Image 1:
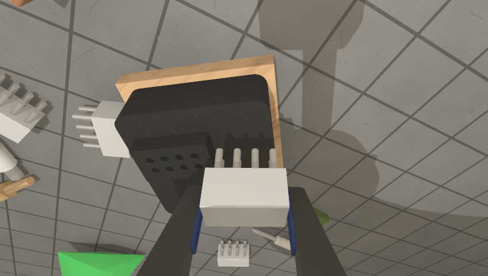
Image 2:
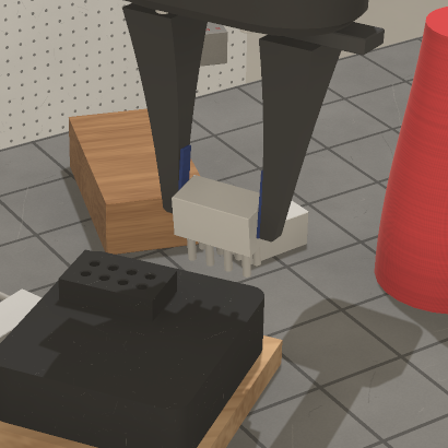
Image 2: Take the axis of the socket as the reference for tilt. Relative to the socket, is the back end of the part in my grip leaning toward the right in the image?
No
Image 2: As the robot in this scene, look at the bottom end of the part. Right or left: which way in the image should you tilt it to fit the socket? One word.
left
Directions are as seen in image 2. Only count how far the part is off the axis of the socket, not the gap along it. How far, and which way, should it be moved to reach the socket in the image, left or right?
41.3 mm left
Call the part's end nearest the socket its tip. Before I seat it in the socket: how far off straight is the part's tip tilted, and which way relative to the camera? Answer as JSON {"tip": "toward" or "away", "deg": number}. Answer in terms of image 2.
{"tip": "away", "deg": 5}
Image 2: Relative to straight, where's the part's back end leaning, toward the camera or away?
It's leaning toward the camera.
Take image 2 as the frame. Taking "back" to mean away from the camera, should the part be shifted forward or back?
back
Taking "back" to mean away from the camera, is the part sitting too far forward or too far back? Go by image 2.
too far forward
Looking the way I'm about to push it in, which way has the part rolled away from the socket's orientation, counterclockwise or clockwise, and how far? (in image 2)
Clockwise, 8°.
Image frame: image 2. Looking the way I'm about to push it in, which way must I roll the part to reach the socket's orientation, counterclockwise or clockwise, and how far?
Counterclockwise, 8°.
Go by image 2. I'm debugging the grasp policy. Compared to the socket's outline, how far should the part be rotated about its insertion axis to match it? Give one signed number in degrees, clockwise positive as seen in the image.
-8°
